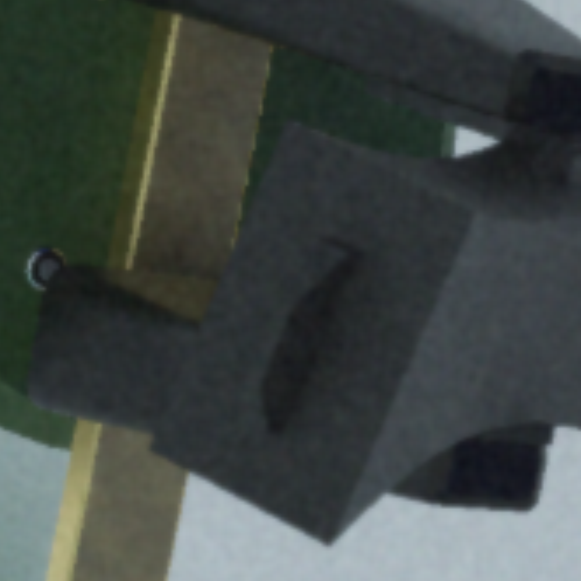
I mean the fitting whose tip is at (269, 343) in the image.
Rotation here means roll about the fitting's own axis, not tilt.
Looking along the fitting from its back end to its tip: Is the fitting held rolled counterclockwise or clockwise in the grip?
counterclockwise
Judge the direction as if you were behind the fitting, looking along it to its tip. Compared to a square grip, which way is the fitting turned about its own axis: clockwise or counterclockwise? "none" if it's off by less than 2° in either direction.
counterclockwise
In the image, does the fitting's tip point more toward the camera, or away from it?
toward
